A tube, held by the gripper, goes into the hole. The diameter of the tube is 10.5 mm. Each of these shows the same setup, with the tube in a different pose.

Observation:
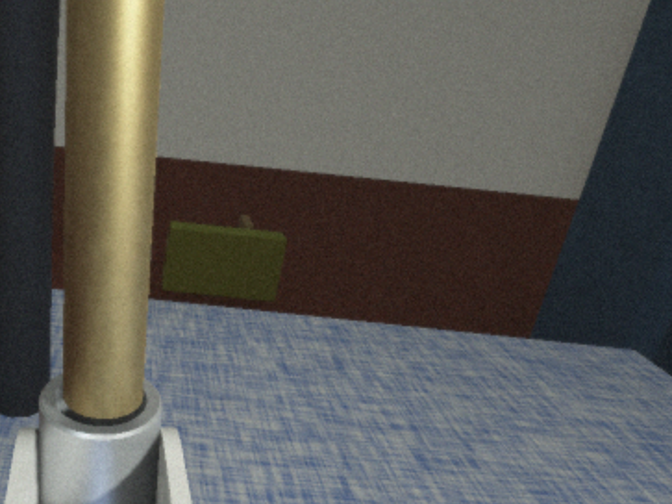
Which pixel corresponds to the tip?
(102, 393)
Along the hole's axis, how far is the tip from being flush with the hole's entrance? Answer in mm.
2.3 mm

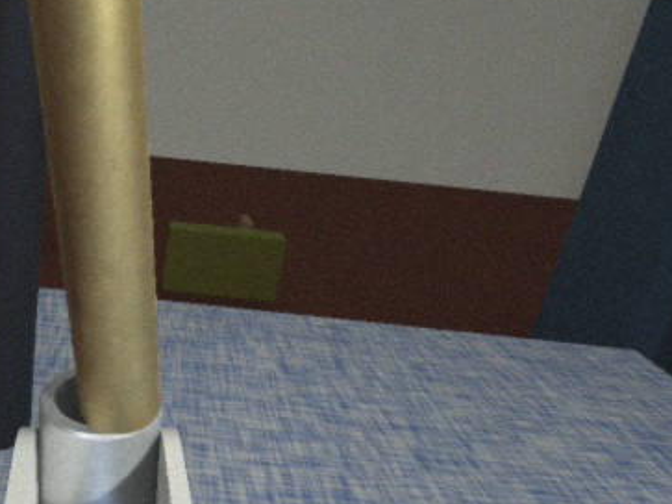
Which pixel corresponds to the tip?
(120, 402)
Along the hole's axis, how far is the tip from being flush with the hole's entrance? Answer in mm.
1.3 mm

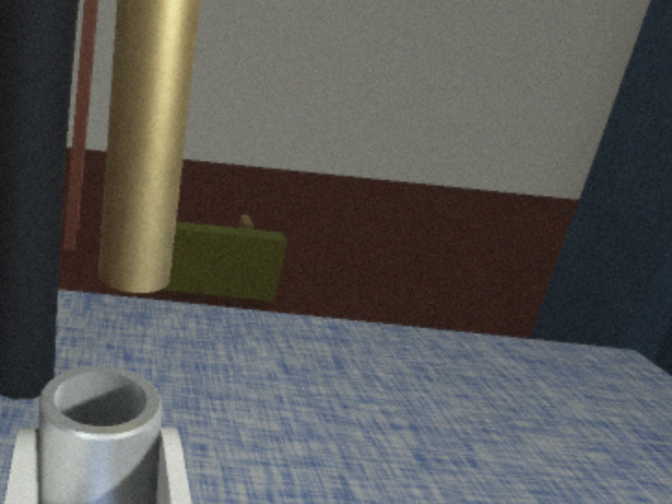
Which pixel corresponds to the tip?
(133, 276)
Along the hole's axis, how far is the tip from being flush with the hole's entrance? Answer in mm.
12.6 mm
